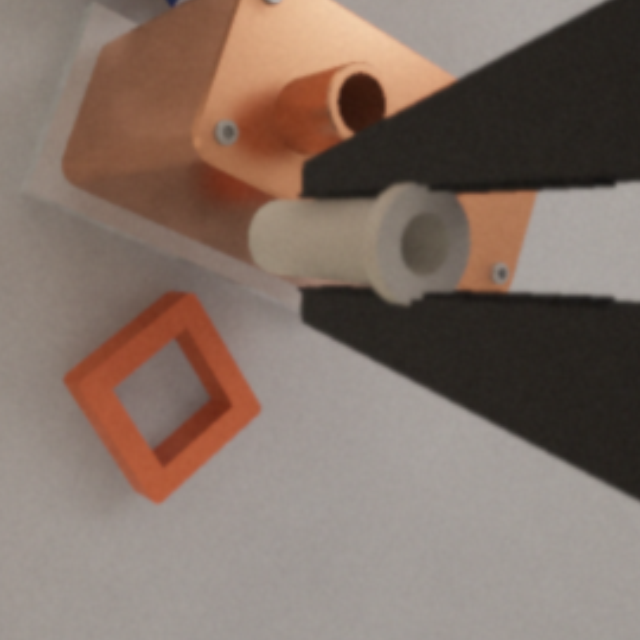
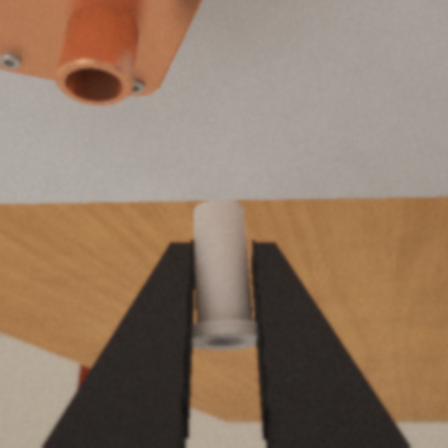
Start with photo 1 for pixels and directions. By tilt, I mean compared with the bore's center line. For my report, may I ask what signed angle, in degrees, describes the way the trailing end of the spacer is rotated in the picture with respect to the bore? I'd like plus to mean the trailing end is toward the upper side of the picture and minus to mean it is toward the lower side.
-2°
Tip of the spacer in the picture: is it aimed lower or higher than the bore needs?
higher
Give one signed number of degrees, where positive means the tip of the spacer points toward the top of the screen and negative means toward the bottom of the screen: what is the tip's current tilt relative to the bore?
2
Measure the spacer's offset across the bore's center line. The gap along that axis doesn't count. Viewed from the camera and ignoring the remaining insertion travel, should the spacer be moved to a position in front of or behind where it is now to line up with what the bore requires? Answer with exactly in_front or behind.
behind
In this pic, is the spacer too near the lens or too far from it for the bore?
Too near
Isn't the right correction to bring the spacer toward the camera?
No
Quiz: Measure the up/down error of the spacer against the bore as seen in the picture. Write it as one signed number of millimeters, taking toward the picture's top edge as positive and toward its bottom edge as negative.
-17.2 mm
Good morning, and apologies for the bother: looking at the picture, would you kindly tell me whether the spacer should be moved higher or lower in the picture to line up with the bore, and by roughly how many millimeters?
Higher, by 17.2 mm
